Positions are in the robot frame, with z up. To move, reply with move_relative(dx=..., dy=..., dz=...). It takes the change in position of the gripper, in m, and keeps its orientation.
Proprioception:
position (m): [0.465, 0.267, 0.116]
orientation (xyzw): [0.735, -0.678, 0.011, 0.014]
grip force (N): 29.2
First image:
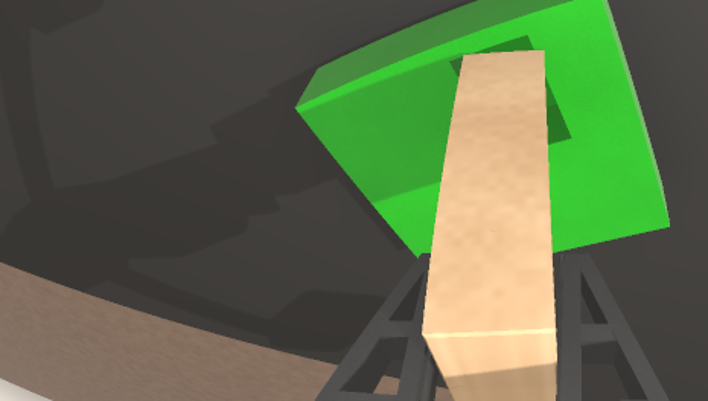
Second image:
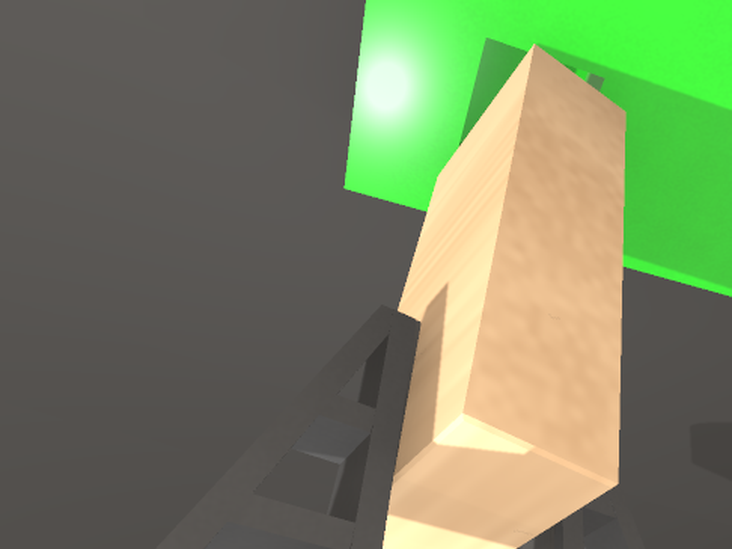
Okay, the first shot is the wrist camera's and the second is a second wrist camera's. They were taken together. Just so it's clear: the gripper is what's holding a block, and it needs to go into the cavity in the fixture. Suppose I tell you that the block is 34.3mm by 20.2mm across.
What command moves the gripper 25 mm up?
move_relative(dx=0.000, dy=0.000, dz=0.025)

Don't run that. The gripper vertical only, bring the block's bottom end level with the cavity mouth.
move_relative(dx=0.000, dy=0.000, dz=-0.001)
